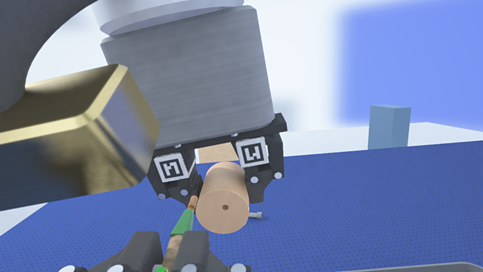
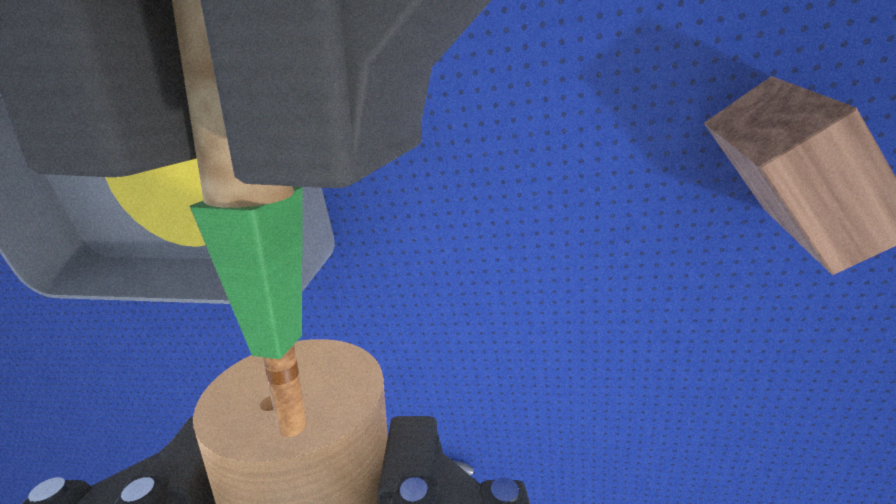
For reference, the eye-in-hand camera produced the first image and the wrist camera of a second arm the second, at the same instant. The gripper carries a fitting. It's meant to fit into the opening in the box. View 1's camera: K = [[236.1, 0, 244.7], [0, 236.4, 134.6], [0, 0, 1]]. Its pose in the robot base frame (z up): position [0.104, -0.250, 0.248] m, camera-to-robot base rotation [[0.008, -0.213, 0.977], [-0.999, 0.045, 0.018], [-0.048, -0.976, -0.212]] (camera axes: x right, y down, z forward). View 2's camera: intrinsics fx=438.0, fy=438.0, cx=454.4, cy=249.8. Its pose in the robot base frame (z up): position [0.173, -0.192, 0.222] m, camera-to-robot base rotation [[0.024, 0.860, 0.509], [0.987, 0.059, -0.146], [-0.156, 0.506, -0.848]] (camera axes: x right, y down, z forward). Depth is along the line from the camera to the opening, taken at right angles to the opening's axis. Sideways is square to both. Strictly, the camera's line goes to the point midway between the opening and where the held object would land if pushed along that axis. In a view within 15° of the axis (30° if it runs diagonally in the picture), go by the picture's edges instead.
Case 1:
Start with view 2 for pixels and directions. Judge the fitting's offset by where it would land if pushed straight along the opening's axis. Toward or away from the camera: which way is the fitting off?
Toward the camera
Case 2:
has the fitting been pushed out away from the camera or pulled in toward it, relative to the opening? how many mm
pulled in toward the camera, 21.3 mm
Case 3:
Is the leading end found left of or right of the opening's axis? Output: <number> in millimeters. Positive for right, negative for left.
+2.1
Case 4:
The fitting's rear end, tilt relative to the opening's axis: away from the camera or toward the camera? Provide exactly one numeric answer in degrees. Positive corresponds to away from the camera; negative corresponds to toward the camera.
0
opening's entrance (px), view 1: (225, 207)
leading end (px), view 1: (194, 198)
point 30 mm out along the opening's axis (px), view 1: (220, 247)
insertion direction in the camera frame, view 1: [0.00, -0.35, 0.93]
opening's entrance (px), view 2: (272, 402)
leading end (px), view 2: (292, 426)
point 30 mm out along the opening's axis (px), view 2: (240, 244)
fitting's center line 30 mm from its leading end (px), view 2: (250, 198)
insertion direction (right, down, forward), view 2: [0.00, 0.93, 0.38]
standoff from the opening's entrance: 12.0 mm
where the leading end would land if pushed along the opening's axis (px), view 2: (304, 494)
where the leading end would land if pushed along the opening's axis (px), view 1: (198, 185)
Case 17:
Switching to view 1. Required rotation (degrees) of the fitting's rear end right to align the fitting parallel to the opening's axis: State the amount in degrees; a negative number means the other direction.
0
